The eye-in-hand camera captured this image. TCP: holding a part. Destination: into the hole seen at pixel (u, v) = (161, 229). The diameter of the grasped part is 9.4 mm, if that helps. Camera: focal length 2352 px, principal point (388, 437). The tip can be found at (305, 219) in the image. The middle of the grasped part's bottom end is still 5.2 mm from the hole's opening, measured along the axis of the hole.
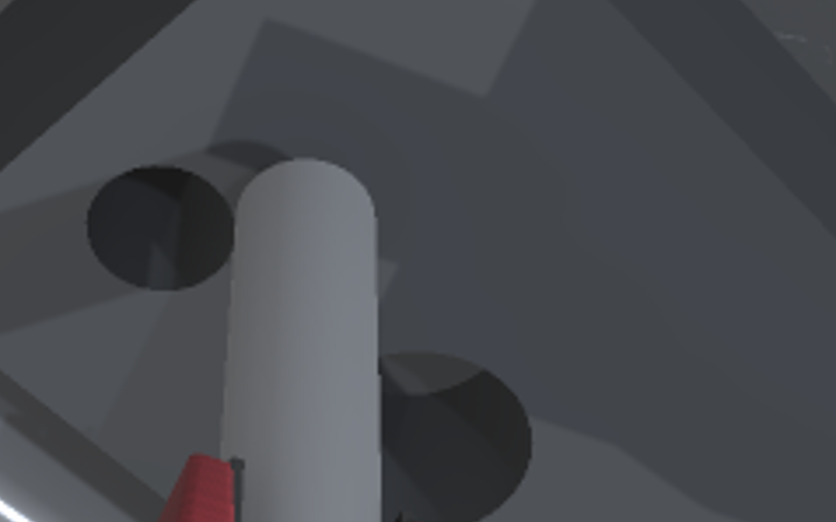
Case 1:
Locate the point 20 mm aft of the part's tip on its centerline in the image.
(301, 398)
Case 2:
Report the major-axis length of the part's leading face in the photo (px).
139 px
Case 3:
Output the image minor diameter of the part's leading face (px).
117 px
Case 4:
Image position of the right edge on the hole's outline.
(235, 234)
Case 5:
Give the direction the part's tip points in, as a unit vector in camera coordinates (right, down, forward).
[-0.02, -0.61, 0.79]
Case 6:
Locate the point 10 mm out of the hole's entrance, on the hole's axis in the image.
(152, 311)
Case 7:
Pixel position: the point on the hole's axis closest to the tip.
(156, 271)
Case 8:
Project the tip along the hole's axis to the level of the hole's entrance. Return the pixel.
(306, 178)
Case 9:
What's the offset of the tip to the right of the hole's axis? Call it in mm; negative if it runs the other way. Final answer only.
9.8
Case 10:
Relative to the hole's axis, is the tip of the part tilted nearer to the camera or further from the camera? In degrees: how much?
0°
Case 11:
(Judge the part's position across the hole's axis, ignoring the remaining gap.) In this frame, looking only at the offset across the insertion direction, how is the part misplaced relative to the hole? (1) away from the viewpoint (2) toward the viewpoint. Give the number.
2
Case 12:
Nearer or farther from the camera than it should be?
nearer
